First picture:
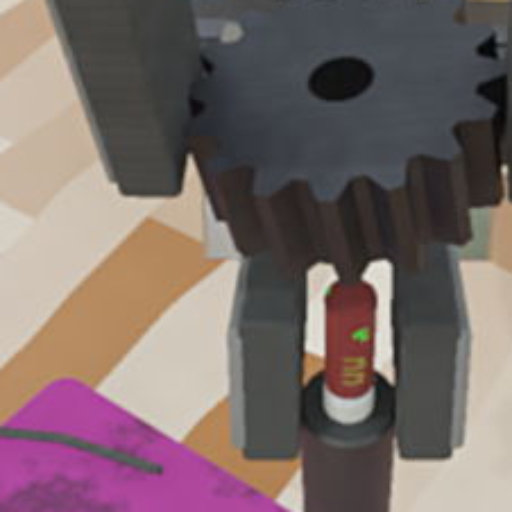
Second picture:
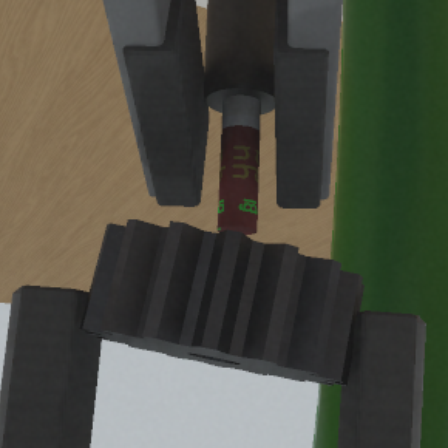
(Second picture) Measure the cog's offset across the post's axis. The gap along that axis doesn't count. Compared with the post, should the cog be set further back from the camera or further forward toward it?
Further back

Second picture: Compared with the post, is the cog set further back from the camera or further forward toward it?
Further forward

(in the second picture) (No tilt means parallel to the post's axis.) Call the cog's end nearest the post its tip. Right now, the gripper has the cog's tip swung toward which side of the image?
Right
